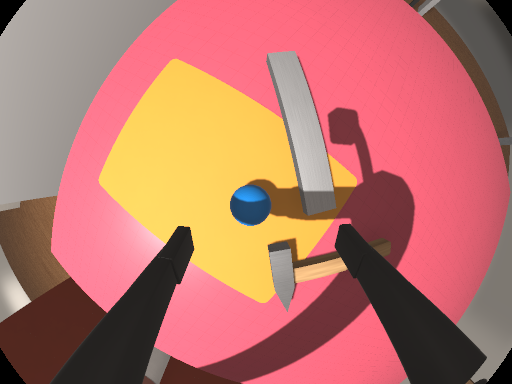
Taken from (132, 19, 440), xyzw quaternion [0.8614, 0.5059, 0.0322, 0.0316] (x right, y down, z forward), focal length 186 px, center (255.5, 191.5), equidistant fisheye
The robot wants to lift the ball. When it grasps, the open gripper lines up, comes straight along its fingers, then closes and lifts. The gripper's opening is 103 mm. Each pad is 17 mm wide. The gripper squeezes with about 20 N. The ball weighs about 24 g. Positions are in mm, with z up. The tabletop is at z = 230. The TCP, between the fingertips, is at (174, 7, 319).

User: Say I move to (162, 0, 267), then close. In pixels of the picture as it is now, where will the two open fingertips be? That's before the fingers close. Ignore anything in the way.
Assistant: (196, 213) and (302, 212)

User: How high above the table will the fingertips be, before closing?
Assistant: 37 mm

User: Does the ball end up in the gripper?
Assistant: No.
